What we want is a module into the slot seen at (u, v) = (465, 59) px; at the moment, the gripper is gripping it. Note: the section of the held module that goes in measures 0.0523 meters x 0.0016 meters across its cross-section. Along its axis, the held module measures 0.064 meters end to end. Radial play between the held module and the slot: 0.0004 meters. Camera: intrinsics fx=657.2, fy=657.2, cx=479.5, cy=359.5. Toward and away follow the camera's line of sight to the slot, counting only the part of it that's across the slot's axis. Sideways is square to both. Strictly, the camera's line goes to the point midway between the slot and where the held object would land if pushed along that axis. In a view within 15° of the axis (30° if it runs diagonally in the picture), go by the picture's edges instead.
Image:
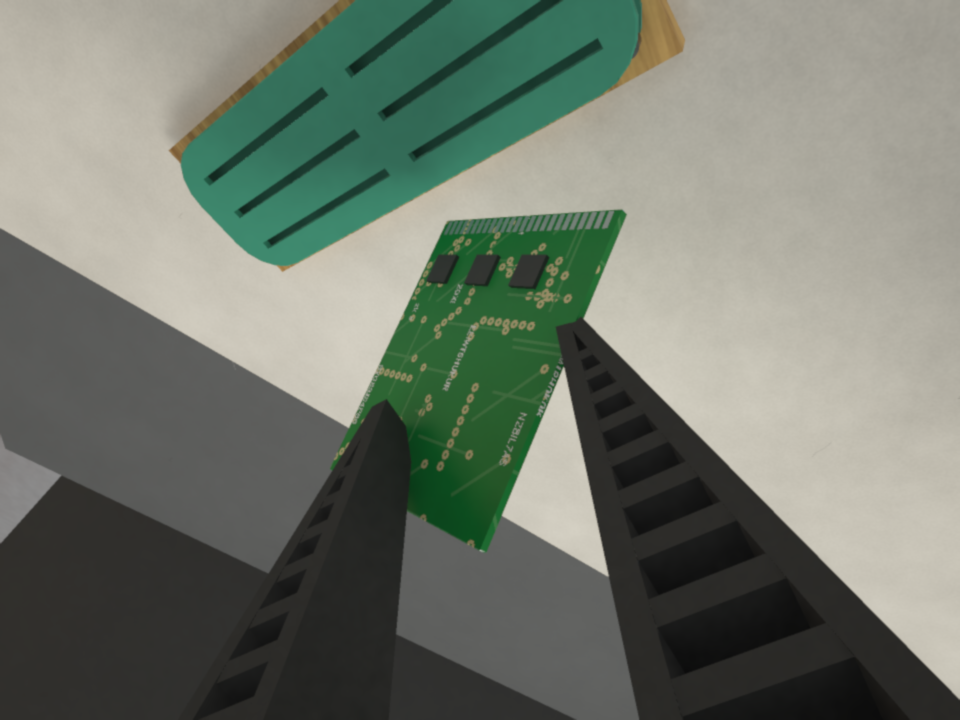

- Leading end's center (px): [524, 217]
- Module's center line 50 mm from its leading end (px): [425, 438]
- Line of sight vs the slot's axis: 27.2°
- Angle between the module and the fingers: 56.1°
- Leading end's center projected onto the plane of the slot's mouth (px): [547, 165]
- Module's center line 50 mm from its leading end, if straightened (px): [447, 387]
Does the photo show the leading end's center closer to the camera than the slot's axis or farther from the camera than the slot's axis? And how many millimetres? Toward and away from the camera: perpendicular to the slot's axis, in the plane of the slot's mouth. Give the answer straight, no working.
Farther, 10 mm
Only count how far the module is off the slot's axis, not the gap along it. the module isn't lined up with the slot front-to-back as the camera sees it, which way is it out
back, away from the camera
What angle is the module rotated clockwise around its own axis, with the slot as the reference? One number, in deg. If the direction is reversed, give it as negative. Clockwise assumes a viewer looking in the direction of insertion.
1.5
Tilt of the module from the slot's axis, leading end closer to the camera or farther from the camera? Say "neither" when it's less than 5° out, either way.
Closer
